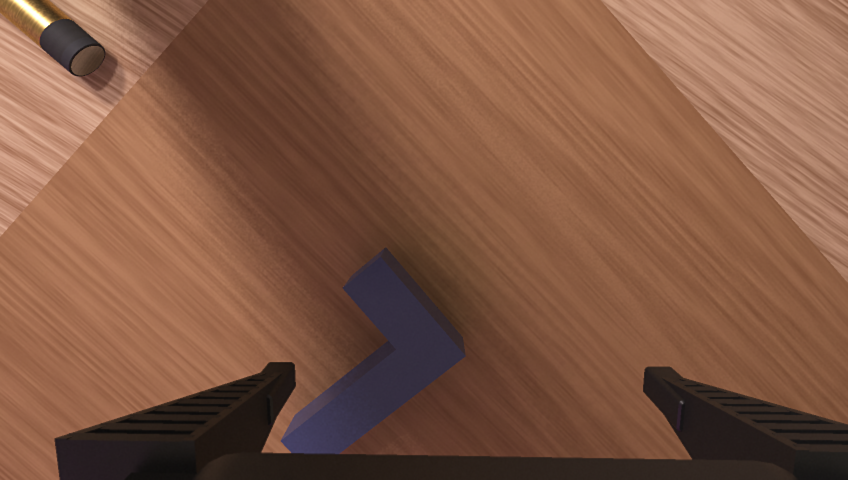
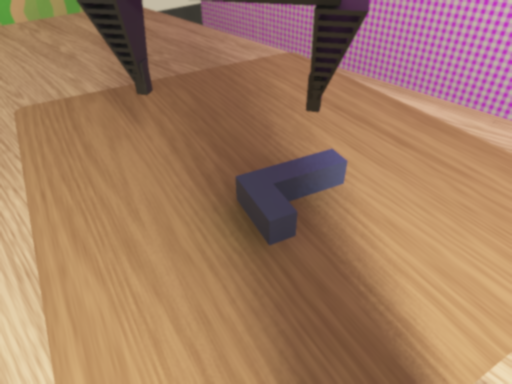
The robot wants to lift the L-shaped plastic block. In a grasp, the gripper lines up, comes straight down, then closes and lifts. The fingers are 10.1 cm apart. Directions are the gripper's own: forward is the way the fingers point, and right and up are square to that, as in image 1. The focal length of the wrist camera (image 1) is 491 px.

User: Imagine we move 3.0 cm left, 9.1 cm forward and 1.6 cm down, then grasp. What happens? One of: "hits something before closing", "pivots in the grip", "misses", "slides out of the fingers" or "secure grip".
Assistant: secure grip

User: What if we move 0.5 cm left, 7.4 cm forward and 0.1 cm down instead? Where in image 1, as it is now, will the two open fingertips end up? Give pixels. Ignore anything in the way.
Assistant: (330, 304) and (560, 306)

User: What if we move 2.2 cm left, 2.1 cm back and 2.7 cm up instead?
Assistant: (179, 306) and (597, 310)

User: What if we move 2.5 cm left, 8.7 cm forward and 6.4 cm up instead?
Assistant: (288, 157) and (514, 157)

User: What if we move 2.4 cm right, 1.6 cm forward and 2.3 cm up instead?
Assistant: (383, 284) and (704, 287)

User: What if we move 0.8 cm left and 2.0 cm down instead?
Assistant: (271, 438) and (610, 443)

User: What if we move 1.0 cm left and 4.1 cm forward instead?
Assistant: (300, 327) and (569, 330)
